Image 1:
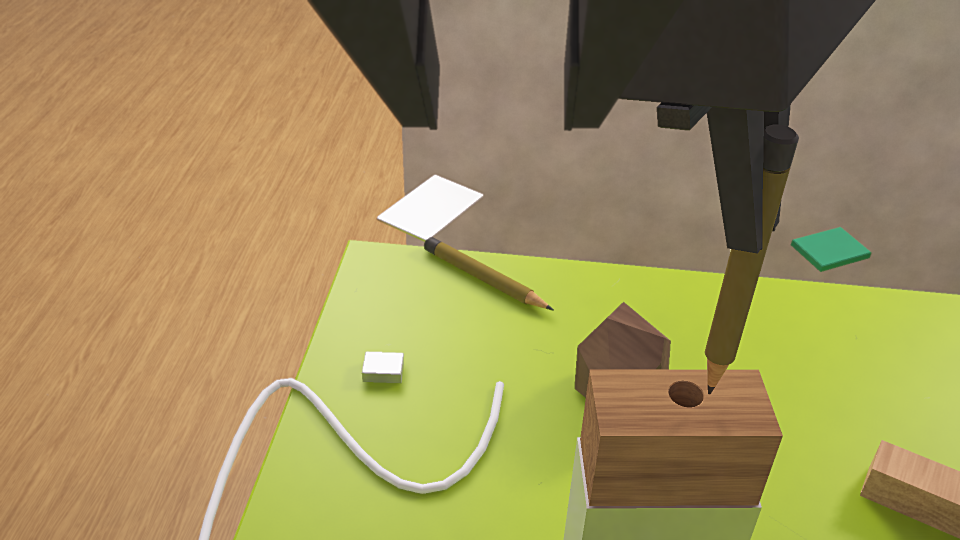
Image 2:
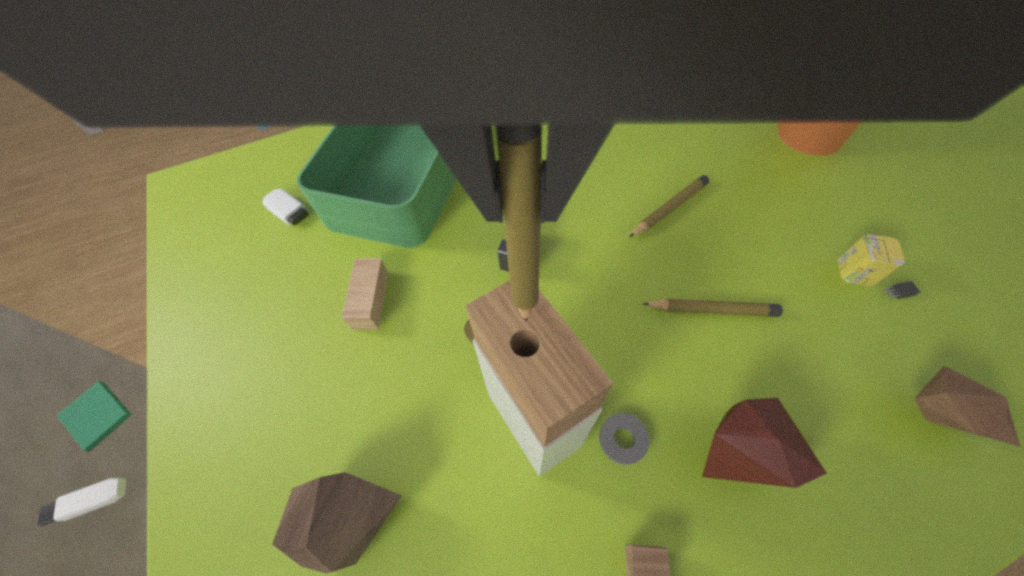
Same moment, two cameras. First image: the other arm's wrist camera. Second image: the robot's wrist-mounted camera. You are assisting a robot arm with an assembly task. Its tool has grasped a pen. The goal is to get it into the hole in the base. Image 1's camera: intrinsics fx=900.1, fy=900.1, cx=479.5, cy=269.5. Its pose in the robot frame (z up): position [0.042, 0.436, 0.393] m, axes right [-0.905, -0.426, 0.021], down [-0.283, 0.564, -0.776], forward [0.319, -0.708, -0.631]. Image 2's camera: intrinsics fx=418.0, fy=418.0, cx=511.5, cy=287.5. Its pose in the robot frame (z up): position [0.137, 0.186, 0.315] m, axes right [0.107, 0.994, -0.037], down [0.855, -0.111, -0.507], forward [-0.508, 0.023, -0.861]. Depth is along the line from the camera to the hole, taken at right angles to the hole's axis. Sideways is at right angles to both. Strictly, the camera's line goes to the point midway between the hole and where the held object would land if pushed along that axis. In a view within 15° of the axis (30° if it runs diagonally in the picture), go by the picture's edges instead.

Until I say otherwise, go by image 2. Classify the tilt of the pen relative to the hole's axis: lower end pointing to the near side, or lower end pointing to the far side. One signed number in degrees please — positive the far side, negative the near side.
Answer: -0.3
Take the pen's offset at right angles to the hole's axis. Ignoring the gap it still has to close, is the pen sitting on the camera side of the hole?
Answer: No
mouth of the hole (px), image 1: (686, 393)
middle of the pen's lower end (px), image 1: (709, 393)
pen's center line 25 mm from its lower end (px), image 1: (723, 343)
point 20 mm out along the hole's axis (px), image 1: (695, 355)
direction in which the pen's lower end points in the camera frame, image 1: [-0.03, 0.78, 0.63]
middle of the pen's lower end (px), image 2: (526, 320)
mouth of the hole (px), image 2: (525, 342)
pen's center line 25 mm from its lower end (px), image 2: (524, 290)
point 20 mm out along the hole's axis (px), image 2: (524, 322)
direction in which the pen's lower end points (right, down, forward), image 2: [0.04, 0.51, 0.86]
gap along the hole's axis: 5 mm
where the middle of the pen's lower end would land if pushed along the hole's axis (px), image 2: (526, 325)
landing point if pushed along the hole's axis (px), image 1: (706, 403)
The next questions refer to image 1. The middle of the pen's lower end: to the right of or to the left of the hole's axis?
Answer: right
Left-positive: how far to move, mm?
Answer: 8 mm
